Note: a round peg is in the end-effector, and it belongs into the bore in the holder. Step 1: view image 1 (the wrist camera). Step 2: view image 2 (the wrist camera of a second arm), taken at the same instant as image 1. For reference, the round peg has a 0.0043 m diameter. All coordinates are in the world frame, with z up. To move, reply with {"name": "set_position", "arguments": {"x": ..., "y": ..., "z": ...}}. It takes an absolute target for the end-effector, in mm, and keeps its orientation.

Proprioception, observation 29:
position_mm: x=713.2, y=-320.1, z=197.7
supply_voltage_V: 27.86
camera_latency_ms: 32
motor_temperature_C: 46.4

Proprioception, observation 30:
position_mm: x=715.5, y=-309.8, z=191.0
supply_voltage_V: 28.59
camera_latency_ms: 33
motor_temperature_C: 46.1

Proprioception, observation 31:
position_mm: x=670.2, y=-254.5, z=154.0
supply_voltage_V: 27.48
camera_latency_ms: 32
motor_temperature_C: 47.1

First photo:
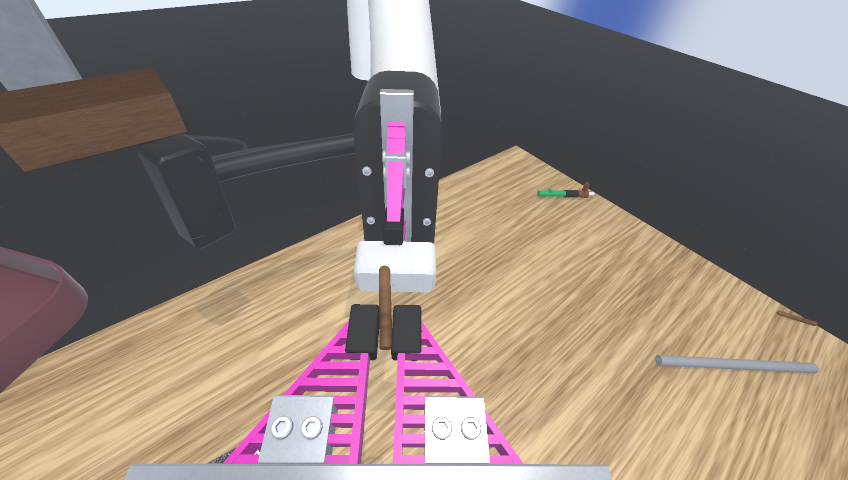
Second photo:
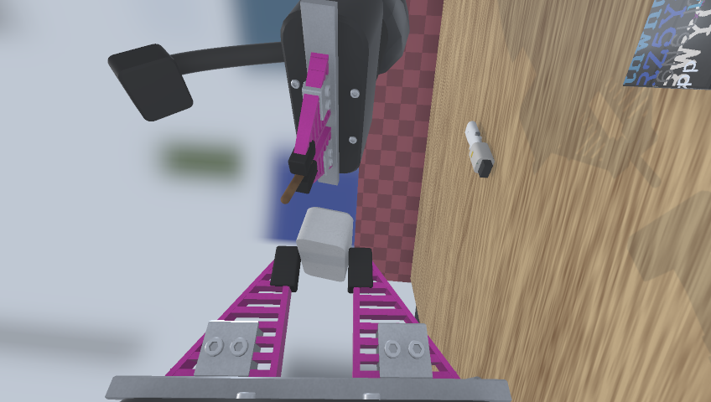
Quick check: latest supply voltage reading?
27.48 V
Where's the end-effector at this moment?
x=670.2, y=-254.5, z=154.0
